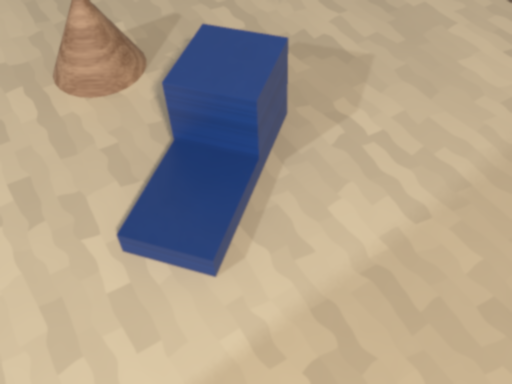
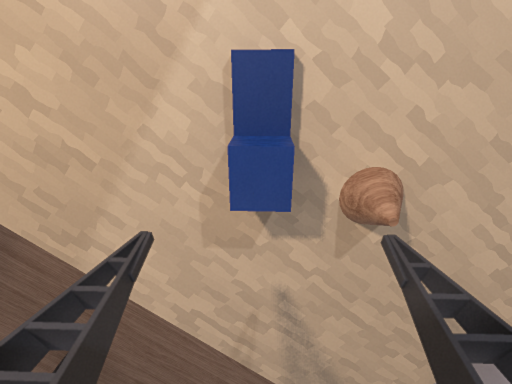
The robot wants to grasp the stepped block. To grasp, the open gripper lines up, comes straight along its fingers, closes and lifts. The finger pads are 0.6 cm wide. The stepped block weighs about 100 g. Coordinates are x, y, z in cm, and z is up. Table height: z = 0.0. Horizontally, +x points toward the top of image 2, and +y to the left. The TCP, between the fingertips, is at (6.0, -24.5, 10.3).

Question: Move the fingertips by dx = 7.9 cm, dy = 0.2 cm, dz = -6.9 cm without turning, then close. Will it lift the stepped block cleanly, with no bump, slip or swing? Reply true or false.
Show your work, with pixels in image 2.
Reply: Open fingertips: (176, 61) and (356, 59)
Their height above the table: 3.4 cm
Way in: clear.
Between the pads: nothing. They close 2.2 cm short of it.
Answer: false
